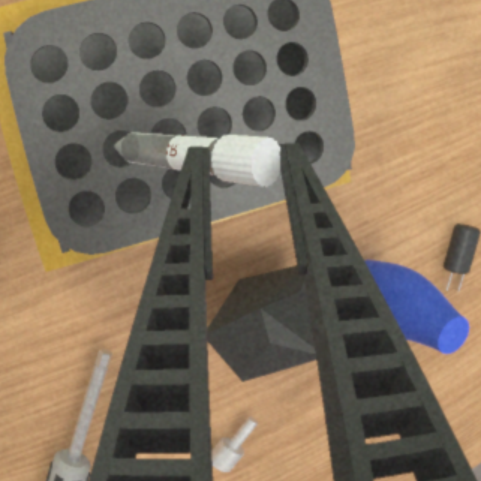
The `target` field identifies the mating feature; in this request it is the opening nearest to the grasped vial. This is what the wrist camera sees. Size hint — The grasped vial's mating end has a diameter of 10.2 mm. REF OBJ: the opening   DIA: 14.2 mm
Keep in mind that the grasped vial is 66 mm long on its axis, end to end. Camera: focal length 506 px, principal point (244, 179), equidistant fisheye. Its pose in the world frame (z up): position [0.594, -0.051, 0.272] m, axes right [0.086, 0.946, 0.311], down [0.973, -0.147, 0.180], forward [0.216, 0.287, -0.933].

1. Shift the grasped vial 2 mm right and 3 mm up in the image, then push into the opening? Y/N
No. That move goes the wrong way. Tilt the grasped vial's rear end 31° left, pivoting on its tip. Move the grasped vial 2 mm right and 3 mm down in the image. Then push it straight in.

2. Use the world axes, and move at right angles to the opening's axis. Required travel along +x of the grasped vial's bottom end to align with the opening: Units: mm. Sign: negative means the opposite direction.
3

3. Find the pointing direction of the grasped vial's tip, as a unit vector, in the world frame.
[-0.03, -0.51, -0.86]

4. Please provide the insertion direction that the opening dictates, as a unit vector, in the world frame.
[0.00, 0.00, -1.00]

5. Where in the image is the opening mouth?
(121, 149)

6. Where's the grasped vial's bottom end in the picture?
(117, 146)

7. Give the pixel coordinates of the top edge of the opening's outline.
(120, 130)

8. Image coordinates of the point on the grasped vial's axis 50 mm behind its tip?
(221, 157)

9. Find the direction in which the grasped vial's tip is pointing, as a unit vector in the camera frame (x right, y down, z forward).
[-0.76, -0.11, 0.65]

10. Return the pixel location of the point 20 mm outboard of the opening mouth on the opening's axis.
(125, 156)

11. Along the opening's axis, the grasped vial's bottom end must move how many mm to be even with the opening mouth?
Unclear from nearly end-on: about 10 to 30 mm. A side view would settle it.

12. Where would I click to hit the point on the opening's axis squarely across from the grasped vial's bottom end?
(124, 153)

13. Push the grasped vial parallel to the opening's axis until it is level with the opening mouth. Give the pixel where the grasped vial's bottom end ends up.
(115, 141)

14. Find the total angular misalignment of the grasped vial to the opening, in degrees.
31°
